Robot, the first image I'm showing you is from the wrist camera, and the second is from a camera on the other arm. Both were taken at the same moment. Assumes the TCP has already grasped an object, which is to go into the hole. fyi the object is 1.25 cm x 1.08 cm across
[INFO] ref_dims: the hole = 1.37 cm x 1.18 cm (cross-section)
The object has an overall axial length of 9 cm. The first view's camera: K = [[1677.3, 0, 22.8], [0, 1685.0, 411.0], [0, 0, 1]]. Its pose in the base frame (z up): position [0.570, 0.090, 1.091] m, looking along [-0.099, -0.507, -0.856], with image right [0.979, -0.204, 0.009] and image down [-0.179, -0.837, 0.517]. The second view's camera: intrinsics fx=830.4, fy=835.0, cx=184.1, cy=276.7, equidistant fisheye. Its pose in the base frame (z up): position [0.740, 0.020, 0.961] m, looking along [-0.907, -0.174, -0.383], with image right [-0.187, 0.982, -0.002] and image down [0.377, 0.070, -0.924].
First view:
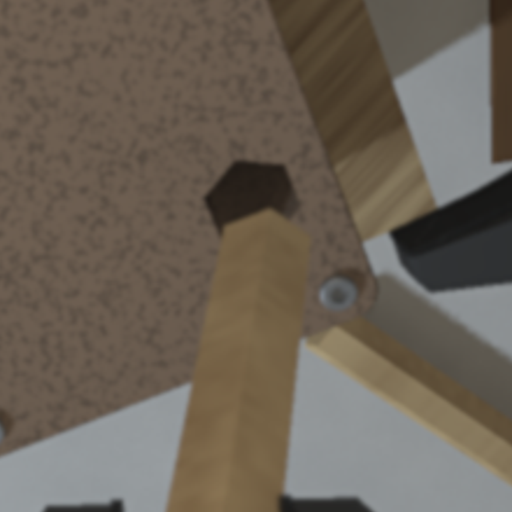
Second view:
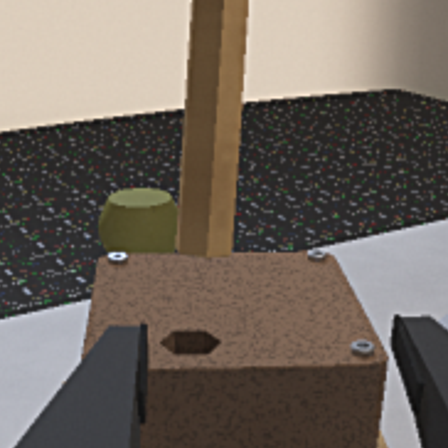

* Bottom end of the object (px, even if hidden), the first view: (265, 252)
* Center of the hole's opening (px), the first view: (252, 202)
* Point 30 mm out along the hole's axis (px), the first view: (283, 304)
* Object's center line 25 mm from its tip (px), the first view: (249, 349)
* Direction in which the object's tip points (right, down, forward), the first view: [0.19, -0.52, 0.83]
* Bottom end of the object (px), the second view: (203, 253)
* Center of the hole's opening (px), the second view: (190, 342)
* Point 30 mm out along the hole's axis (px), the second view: (190, 208)
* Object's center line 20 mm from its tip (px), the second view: (209, 155)
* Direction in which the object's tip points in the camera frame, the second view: [-0.06, 0.98, 0.20]
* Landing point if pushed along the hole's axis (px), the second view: (202, 342)
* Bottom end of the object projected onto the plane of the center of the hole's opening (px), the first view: (245, 186)
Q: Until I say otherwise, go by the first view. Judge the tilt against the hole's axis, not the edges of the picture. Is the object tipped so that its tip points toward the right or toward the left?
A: Its tip points toward the right.
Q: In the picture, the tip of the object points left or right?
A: right
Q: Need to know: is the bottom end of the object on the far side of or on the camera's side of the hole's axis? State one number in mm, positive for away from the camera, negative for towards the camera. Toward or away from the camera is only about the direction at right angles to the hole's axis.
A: -3
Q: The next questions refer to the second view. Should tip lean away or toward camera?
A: away
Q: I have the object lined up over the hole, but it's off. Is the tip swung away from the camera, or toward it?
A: Toward the camera.
